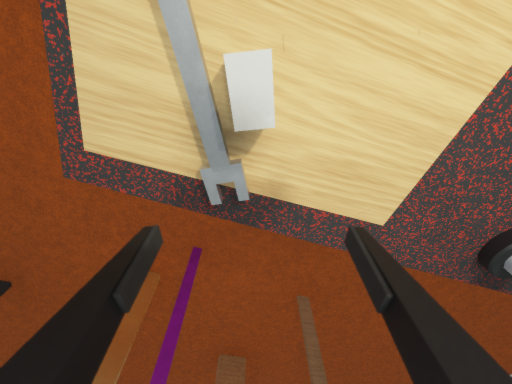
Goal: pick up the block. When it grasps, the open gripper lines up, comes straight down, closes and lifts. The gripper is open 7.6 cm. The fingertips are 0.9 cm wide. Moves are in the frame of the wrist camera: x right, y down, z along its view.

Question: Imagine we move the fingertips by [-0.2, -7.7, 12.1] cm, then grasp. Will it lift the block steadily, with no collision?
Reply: No.

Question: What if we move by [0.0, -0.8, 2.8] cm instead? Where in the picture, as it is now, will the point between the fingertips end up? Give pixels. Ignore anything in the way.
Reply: [254, 208]

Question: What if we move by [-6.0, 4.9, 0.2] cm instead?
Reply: [111, 350]

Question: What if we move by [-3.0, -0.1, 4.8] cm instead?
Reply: [207, 216]

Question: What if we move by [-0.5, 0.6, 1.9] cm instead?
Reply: [243, 238]

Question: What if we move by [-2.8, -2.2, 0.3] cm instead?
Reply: [187, 181]

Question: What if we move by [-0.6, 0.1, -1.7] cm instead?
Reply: [234, 247]

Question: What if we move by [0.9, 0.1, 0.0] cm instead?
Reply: [275, 235]
